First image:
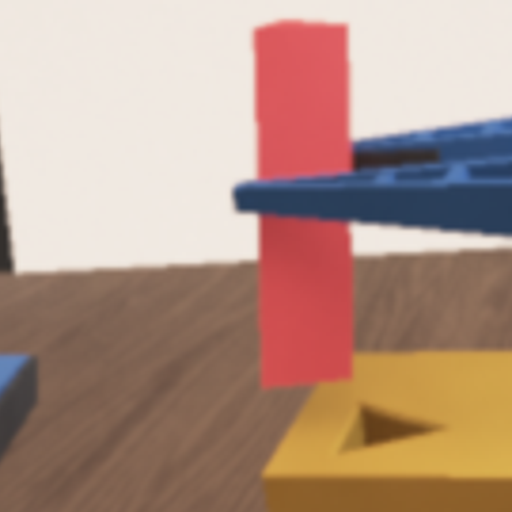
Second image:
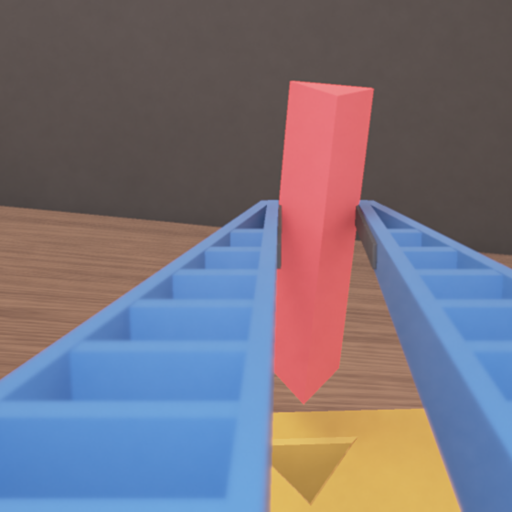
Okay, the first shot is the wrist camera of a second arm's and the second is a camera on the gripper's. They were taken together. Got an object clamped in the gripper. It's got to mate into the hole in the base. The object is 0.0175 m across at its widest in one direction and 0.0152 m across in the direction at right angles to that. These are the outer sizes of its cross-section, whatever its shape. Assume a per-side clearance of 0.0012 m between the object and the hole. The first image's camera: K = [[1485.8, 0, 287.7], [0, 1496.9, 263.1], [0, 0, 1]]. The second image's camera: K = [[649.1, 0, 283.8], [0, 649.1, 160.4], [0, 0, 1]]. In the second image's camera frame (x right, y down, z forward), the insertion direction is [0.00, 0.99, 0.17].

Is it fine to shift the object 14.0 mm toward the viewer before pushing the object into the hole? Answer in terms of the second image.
No. Swing the object's tail end 5 degrees to the left and 4 degrees away from the viewer, pivoting on its tip. Turn it 3 degrees anticlockwise, as seen from its tail end. Then make that move, and slide it straight in.

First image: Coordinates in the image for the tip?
(302, 375)

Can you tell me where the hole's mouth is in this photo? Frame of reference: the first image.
(379, 428)

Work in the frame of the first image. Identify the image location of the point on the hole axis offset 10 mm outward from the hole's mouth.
(373, 379)

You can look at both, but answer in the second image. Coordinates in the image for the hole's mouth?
(304, 458)

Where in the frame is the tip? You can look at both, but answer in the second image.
(302, 377)

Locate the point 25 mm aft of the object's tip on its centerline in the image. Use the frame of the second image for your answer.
(313, 276)

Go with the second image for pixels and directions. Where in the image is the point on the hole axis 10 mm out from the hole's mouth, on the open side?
(305, 414)

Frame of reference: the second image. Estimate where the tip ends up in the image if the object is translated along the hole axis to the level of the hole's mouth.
(302, 420)

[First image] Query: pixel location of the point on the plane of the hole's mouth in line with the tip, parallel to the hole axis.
(309, 426)
